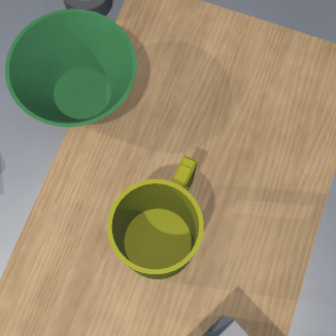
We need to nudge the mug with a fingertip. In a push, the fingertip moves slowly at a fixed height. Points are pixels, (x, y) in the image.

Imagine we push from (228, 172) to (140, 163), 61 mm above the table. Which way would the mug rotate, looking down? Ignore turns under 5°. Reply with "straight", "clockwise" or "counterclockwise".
counterclockwise
